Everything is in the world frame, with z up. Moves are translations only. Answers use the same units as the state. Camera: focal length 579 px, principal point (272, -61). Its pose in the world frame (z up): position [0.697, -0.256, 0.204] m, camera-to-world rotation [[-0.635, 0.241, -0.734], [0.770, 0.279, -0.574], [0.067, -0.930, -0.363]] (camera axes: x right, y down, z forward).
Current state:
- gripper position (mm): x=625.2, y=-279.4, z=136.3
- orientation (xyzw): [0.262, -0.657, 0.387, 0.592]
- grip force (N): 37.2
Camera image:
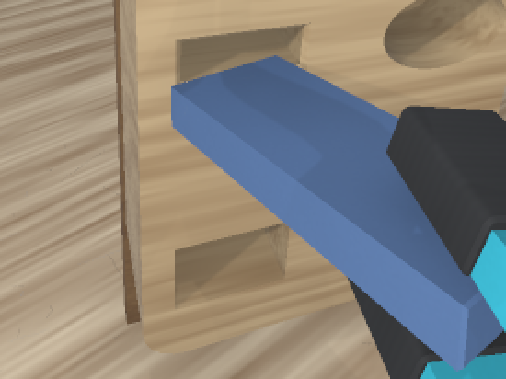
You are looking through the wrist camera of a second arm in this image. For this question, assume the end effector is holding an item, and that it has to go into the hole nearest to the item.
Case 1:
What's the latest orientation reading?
[0.262, -0.657, 0.387, 0.592]

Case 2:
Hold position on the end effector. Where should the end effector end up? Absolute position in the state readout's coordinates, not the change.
x=625.2, y=-279.4, z=136.3
